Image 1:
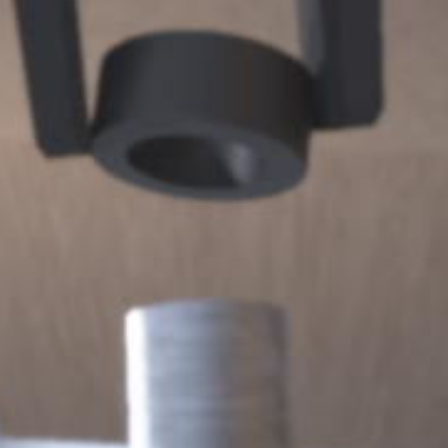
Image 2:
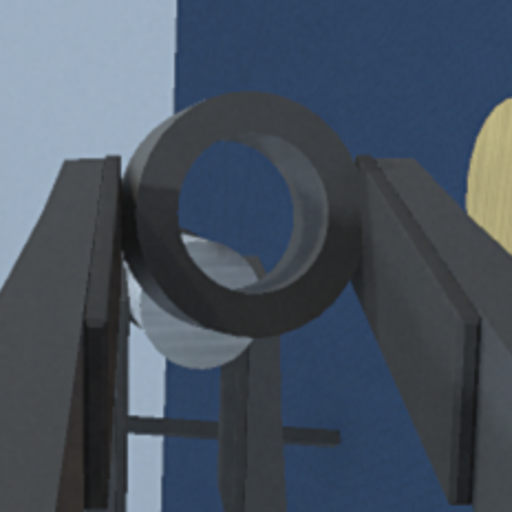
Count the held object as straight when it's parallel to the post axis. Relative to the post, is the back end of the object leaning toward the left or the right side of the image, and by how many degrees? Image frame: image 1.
Toward the right side, 8 degrees
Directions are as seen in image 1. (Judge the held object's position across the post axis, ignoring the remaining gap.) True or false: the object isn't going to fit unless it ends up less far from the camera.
True
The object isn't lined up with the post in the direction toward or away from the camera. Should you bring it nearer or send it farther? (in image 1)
Nearer
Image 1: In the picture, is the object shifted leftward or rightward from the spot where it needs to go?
It's shifted leftward.
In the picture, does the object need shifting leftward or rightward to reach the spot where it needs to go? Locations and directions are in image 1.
It needs shifting rightward.
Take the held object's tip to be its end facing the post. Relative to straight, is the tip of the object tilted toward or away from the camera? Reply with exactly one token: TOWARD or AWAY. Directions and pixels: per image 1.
TOWARD
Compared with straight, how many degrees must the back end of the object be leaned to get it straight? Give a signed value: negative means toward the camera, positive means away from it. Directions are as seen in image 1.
-3°
